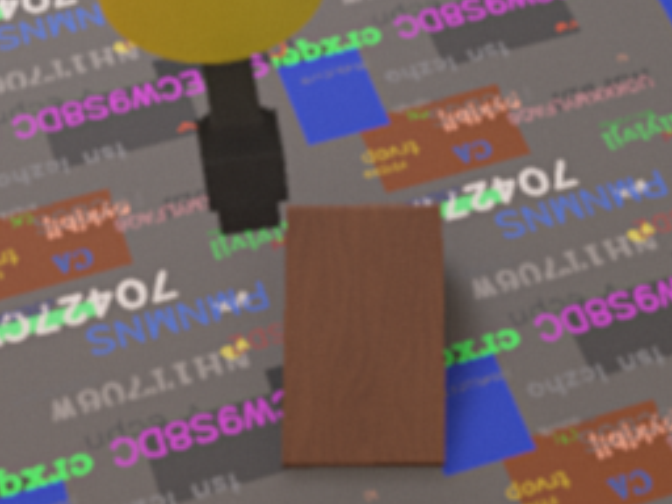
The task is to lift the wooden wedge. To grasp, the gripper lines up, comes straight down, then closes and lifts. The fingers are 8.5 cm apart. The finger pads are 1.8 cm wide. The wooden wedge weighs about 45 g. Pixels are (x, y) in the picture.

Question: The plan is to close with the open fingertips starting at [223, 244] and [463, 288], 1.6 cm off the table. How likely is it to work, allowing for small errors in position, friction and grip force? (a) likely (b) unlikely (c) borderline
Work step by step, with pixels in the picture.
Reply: Way in: clear.
The fingers overlap it by 1.1 cm from their tips.
Width at the pads: 5.9 cm
Once gripped, the pads press on it about 15° from head-on.
Weight: about 45 g
Center of mass: [364, 311], 1.4 cm horizontally from the middle of where it's gripped
The pads can hold that.
Answer: a
